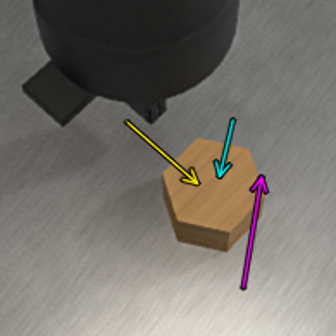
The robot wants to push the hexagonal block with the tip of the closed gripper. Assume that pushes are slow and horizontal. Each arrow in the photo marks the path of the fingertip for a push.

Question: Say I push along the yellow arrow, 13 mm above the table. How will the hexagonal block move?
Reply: It slides along with almost no turn.
